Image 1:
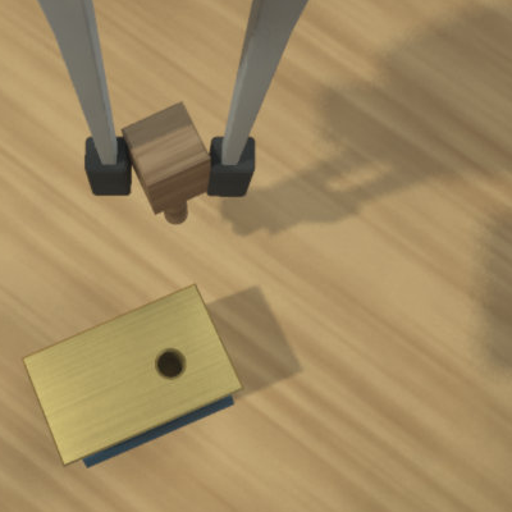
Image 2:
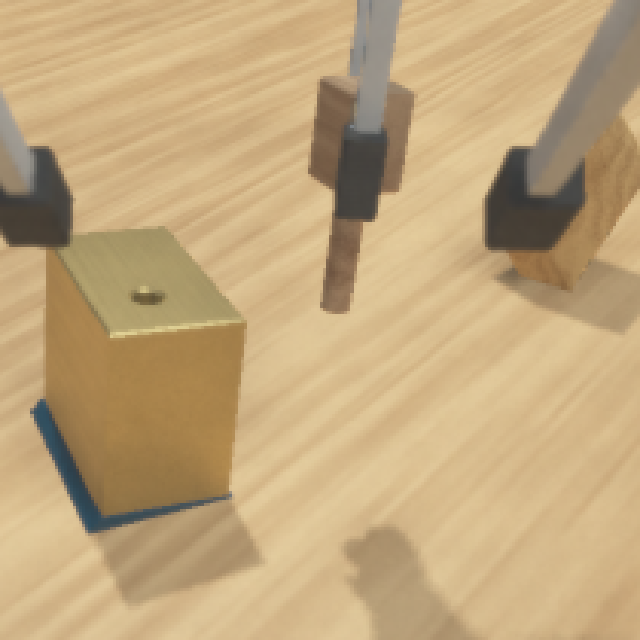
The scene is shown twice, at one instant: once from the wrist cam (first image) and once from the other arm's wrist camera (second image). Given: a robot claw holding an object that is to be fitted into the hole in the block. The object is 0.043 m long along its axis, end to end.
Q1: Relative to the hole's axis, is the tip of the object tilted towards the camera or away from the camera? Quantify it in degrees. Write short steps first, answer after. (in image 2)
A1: If it were straight, the object would be seen about 64° from end-on
It's seen about 67° from end-on
Its back end leans 67 - 64 = 3° away from the camera, so its tip points towards the camera
Answer: Towards, 3°
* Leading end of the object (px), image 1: [176, 213]
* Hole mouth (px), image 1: [170, 363]
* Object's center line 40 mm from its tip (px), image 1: [165, 147]
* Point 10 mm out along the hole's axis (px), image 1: [170, 360]
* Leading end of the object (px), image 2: [335, 308]
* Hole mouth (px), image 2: [147, 296]
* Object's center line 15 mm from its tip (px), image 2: [345, 234]
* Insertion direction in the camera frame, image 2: [-0.07, 0.85, 0.52]
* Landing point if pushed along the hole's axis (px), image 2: [334, 315]
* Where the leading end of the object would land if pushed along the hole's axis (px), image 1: [176, 215]

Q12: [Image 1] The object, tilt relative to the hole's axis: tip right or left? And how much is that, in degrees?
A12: Right, 4°

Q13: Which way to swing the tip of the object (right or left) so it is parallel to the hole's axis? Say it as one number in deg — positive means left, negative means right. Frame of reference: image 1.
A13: 4
